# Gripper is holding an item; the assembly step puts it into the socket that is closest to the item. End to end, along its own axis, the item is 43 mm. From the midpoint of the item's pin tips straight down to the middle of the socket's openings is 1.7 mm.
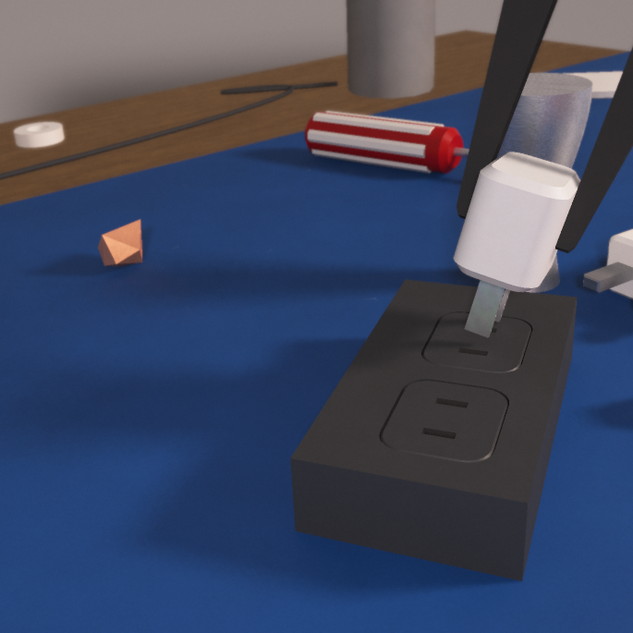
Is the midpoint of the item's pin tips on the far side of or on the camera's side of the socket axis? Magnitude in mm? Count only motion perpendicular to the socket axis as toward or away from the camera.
far side, 4.8 mm
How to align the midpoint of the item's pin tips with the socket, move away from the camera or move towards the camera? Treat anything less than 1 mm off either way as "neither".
towards
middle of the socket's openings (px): x=477, y=340
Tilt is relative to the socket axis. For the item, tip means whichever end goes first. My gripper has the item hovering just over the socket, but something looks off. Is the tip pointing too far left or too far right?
Too far left.
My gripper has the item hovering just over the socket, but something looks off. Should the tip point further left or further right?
Further right.
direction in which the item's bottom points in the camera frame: [-0.20, 0.89, 0.40]
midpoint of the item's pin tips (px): x=482, y=325
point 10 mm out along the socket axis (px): x=479, y=305
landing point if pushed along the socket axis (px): x=481, y=331
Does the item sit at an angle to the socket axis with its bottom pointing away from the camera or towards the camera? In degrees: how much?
towards, 4.6°
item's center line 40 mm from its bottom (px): x=531, y=179
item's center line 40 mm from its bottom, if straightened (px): x=487, y=177
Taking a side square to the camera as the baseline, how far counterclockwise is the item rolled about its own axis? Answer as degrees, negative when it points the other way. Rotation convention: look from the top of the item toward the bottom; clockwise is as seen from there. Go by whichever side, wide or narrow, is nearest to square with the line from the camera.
-6.5
